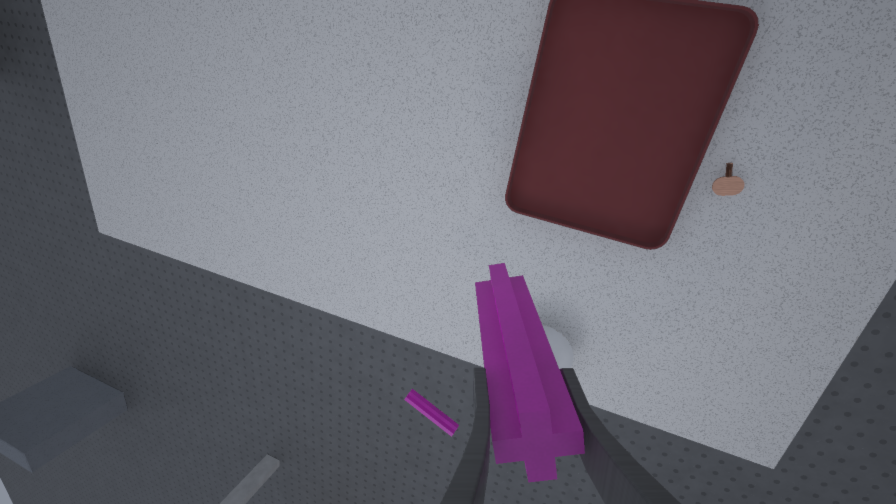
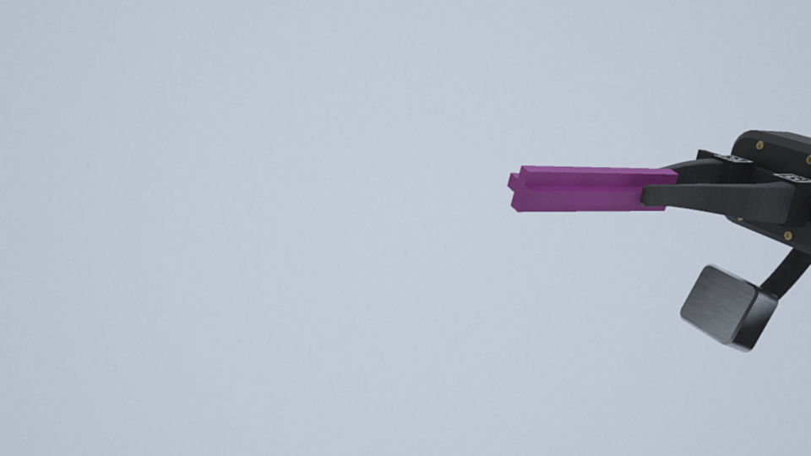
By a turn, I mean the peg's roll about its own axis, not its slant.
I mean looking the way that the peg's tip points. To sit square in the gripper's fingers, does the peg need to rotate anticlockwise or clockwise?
Clockwise
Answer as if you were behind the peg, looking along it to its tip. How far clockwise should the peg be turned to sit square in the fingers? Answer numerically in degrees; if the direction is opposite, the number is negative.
10
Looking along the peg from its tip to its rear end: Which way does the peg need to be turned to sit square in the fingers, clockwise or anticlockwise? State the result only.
Anticlockwise
